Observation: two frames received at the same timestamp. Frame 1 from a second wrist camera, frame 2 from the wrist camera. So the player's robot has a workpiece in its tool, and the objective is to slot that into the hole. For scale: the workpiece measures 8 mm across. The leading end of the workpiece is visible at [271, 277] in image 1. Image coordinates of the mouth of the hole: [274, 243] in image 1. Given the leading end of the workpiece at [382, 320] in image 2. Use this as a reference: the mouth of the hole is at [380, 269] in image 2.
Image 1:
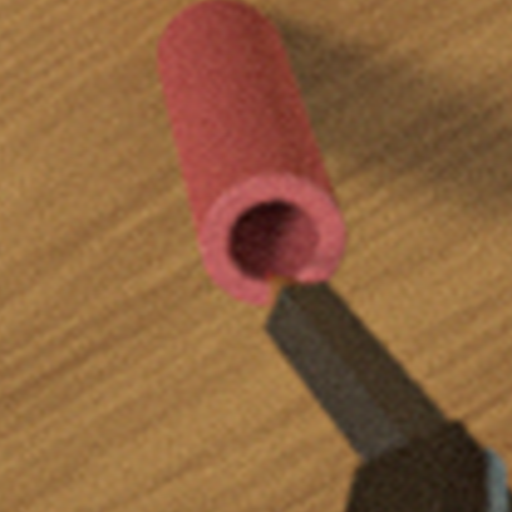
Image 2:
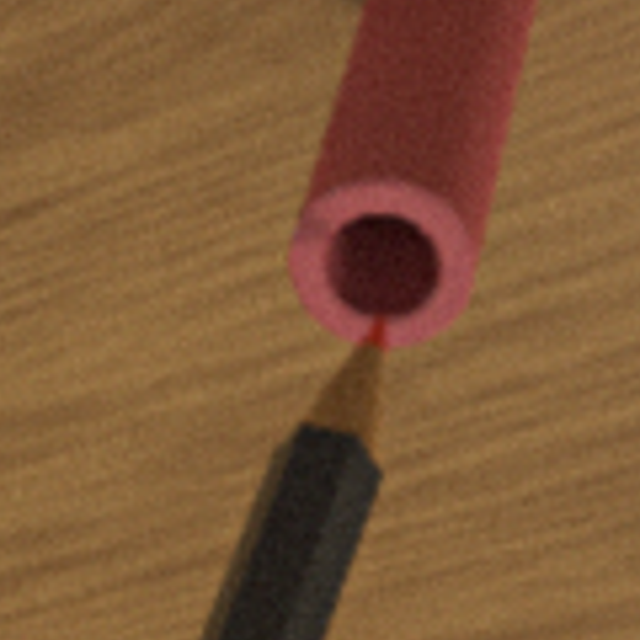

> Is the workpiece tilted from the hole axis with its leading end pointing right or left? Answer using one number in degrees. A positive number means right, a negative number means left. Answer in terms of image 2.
5

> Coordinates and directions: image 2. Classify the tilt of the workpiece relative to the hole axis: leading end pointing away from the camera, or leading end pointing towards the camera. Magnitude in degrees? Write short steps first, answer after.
If it were straight, the workpiece would be seen about 34° from end-on
It's seen about 47° from end-on
Its rear end leans 47 - 34 = 13° away from the camera, so its leading end points towards the camera
So: 13° towards
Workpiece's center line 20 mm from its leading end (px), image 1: [326, 344]
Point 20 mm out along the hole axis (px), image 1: [306, 352]
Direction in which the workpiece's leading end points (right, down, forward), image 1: [-0.32, -0.41, 0.86]
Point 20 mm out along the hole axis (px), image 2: [335, 436]
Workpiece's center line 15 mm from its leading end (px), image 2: [322, 478]
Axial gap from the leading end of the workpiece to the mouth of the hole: 6.3 mm
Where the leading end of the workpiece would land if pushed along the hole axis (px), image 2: [395, 270]
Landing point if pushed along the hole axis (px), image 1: [262, 245]

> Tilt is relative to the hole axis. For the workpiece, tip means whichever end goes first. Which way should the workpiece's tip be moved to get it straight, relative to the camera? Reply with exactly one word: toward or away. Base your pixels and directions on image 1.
toward
